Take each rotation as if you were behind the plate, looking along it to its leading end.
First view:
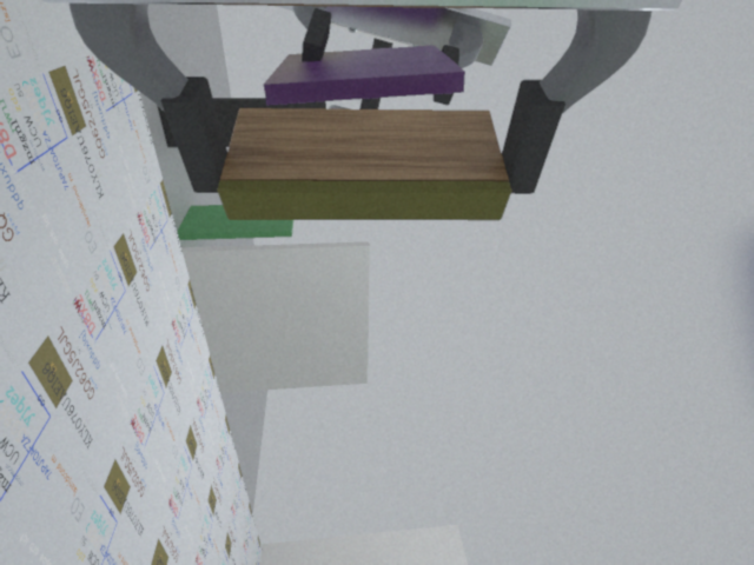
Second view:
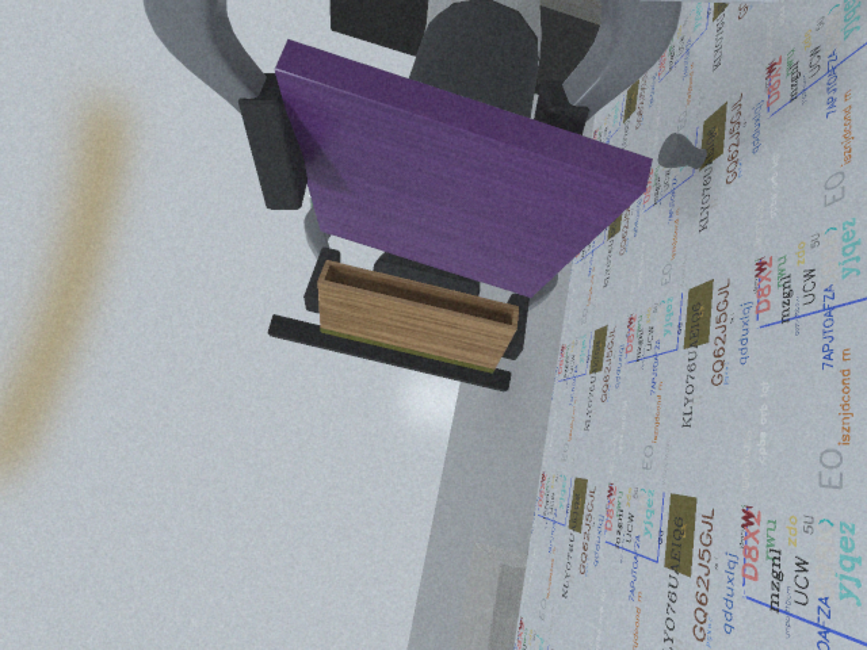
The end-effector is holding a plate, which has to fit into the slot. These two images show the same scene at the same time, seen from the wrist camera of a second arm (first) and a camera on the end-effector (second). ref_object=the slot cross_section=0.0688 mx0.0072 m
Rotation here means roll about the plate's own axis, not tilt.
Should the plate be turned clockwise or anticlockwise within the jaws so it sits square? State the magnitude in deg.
16.6° anticlockwise

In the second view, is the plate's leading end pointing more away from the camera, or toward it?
away
